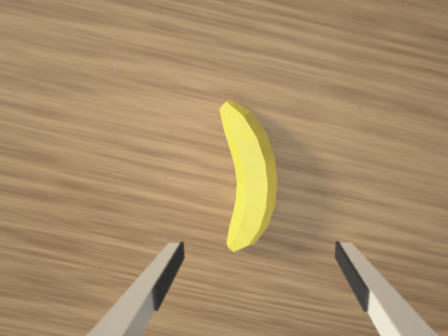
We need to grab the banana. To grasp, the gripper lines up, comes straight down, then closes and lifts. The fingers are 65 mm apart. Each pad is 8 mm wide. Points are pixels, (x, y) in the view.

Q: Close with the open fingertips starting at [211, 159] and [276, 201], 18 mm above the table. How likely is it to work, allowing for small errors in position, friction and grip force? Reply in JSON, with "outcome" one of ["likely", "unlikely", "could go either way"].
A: {"outcome": "unlikely"}
